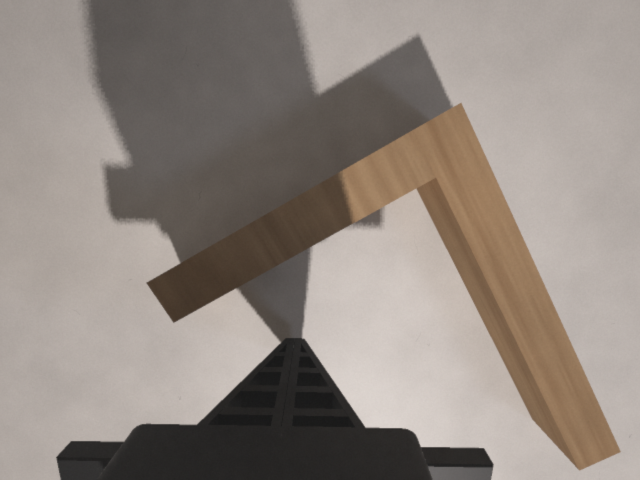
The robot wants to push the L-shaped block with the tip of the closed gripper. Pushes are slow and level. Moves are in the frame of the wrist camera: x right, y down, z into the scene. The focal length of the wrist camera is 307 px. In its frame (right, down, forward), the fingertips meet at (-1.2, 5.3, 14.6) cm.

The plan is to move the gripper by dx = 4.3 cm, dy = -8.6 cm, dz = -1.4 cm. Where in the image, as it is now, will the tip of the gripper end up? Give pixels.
(393, 163)

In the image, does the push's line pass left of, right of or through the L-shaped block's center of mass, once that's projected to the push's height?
Left of it

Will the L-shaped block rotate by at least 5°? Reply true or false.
true

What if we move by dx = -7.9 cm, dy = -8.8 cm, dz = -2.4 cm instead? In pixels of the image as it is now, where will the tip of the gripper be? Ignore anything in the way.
(91, 150)

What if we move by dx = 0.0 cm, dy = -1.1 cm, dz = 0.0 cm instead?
(294, 328)
